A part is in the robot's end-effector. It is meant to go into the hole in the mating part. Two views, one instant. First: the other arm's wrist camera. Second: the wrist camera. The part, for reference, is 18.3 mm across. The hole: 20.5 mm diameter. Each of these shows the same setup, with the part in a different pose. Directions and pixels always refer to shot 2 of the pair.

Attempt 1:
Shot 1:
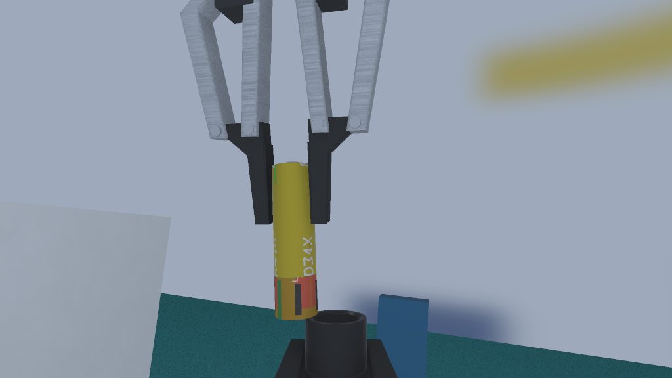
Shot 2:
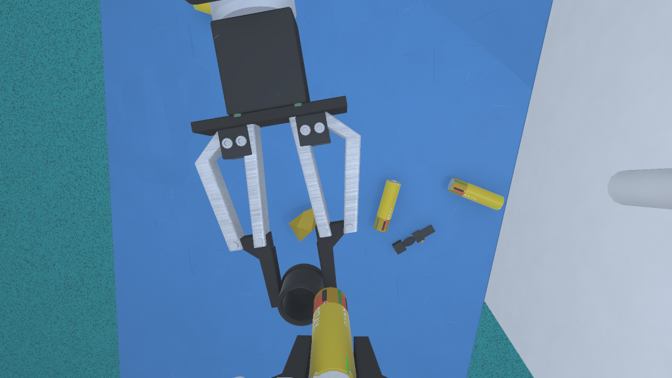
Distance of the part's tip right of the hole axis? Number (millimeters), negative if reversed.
+16.3

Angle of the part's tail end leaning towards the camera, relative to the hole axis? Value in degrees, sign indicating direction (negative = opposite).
+3
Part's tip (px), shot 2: x=330, y=302

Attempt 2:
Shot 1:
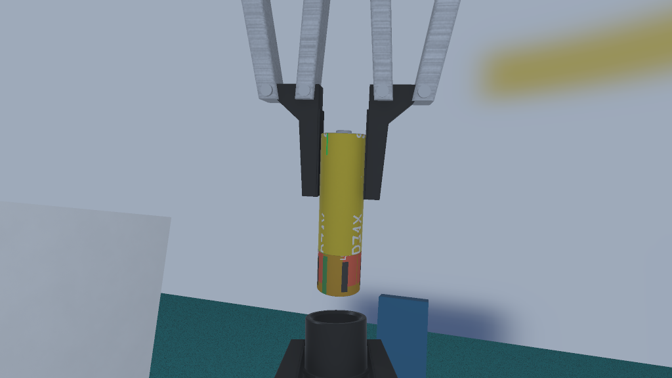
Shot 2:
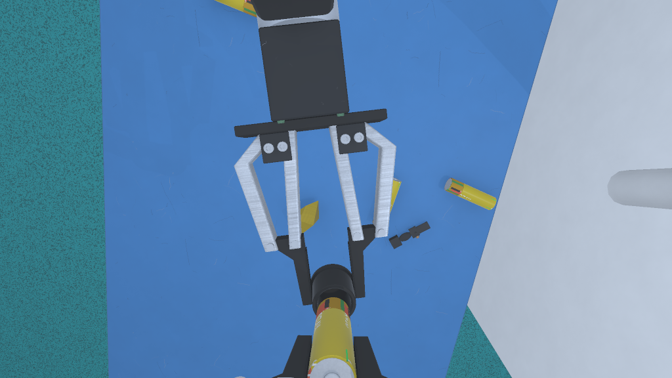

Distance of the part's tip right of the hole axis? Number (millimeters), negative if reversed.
-1.1

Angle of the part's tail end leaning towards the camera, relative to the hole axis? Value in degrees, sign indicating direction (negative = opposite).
+15
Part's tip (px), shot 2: x=333, y=313

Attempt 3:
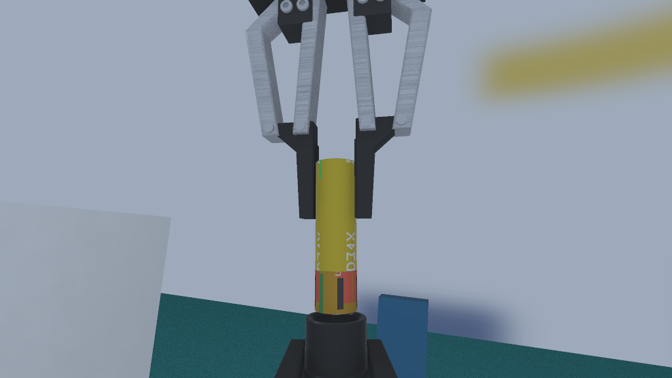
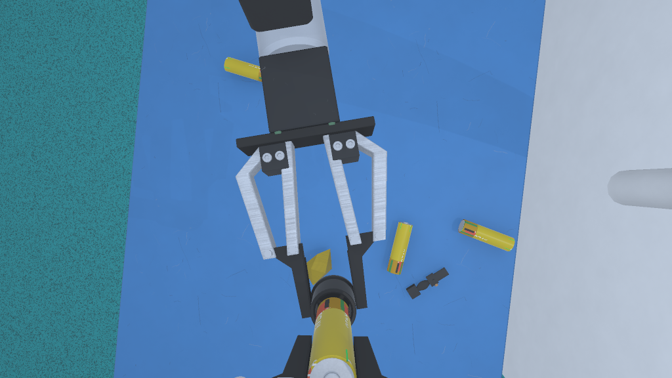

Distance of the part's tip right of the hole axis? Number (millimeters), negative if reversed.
0.0

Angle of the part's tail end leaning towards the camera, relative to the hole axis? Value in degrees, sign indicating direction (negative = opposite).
0
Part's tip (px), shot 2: x=333, y=313

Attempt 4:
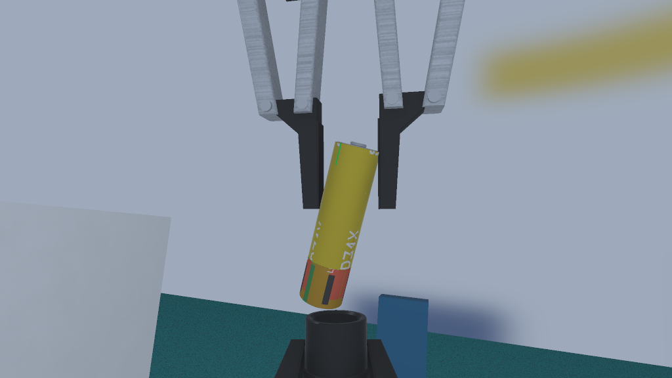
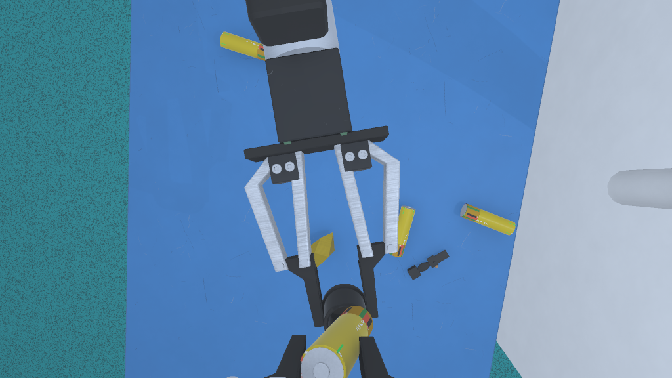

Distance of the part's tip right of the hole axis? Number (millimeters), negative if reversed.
+6.2

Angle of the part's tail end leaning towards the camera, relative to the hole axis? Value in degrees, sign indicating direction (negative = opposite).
+16
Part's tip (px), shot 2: x=356, y=322

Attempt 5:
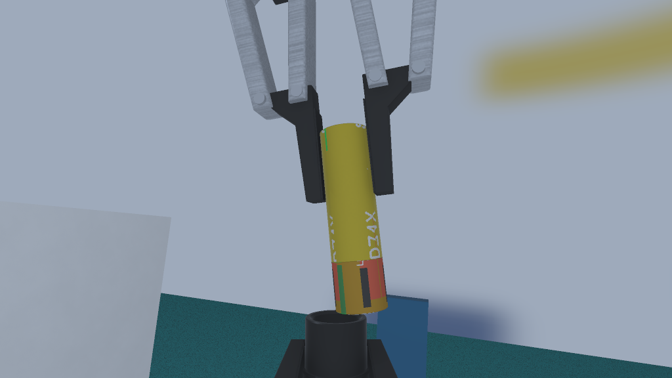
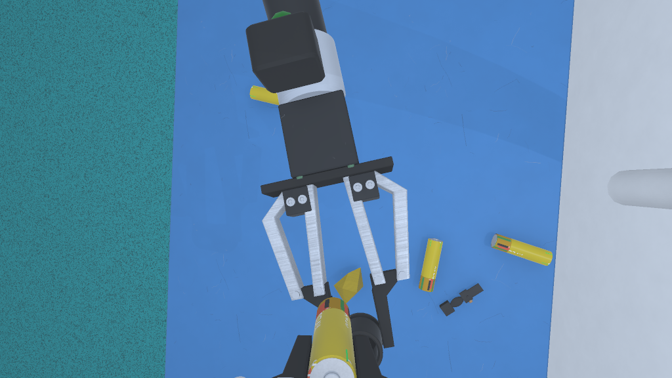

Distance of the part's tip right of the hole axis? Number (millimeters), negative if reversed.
-18.3

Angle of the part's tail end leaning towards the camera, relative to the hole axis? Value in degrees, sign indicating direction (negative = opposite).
+1
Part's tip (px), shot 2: x=333, y=313
